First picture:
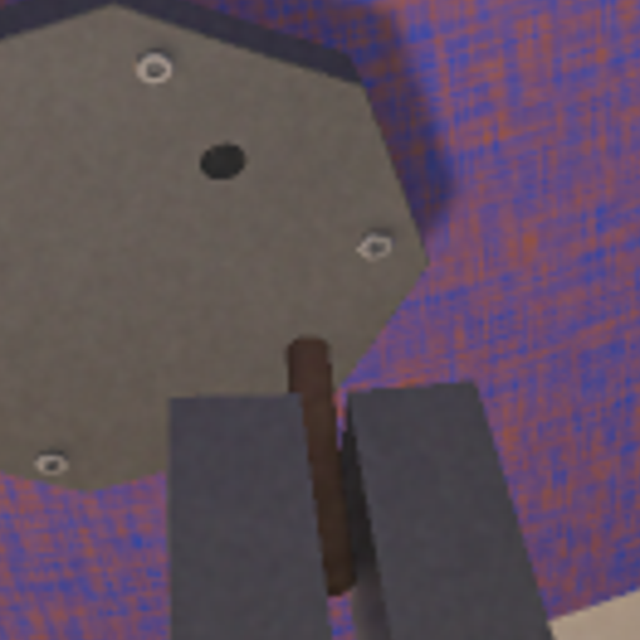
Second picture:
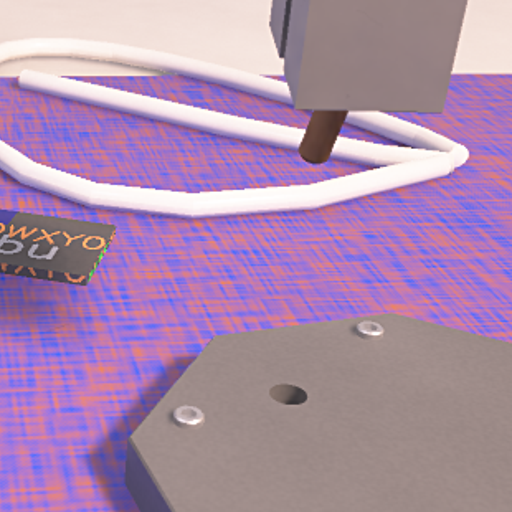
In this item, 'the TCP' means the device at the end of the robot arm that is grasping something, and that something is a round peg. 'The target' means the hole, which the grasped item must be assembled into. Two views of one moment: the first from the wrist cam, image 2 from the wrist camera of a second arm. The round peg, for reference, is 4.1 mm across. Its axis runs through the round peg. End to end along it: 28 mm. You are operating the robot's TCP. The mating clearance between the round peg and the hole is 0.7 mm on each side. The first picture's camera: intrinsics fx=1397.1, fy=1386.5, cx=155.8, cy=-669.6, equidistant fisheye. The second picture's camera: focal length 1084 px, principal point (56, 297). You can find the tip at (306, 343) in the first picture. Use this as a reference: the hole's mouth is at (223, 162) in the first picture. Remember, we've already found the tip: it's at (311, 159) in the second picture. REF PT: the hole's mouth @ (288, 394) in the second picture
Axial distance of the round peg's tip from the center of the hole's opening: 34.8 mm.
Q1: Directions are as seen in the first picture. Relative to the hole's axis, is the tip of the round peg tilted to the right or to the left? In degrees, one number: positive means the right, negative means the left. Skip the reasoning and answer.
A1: 9
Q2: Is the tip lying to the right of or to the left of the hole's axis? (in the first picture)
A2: right
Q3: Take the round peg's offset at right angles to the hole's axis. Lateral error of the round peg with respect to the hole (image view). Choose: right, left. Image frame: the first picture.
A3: Right
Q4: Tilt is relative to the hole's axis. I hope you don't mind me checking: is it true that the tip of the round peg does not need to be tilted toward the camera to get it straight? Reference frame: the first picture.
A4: Yes
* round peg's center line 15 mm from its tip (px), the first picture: (319, 468)
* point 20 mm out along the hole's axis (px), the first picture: (254, 265)
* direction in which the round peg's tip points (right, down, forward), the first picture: [0.00, -0.22, 0.97]
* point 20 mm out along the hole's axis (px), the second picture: (307, 269)
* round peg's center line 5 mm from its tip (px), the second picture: (325, 125)
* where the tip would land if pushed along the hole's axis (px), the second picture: (277, 385)
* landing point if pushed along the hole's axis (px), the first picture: (243, 152)
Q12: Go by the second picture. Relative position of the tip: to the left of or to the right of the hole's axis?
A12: left
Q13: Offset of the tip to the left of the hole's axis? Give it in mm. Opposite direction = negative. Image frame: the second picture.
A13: 1.7
